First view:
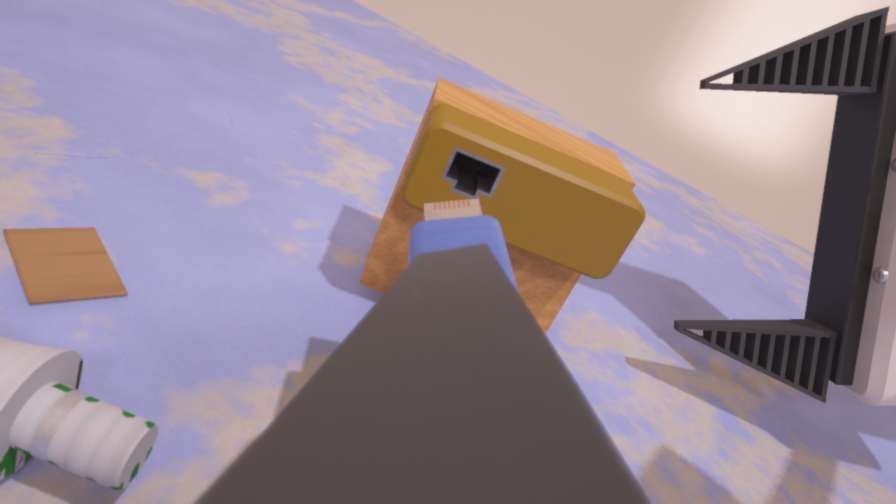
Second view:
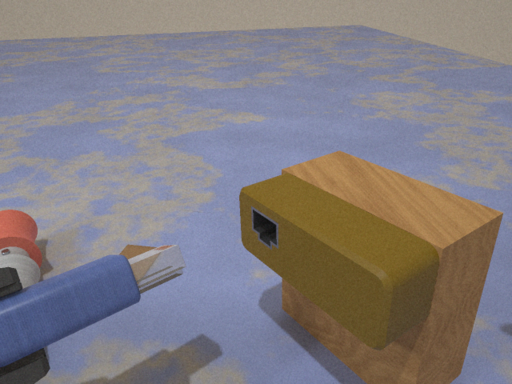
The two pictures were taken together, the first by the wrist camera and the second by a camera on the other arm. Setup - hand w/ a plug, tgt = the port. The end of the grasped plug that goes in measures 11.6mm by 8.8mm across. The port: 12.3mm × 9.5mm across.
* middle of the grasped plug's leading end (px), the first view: [452, 214]
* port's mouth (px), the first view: [473, 172]
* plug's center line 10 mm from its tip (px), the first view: [454, 235]
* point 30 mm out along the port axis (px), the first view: [474, 220]
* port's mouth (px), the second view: [264, 226]
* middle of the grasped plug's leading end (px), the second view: [174, 255]
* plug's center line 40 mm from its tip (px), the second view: [24, 320]
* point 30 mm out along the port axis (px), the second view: [178, 261]
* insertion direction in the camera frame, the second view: [0.81, -0.28, 0.51]
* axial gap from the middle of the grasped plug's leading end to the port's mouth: 29.0 mm
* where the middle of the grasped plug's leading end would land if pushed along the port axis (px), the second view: [256, 223]
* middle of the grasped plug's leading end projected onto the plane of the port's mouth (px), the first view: [455, 168]
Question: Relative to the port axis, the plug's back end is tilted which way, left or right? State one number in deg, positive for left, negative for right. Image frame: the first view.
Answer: -4
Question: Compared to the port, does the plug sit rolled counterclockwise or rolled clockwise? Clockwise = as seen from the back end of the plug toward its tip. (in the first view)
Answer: counterclockwise
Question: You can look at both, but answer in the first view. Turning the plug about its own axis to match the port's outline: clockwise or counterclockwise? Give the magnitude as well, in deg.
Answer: clockwise, 27 degrees
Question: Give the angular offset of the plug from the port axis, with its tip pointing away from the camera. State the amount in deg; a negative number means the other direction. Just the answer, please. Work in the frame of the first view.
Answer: -1
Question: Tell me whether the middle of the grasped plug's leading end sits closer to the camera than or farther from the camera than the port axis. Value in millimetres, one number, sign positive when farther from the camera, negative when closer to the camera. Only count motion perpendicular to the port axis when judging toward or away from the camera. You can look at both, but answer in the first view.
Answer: -0.9
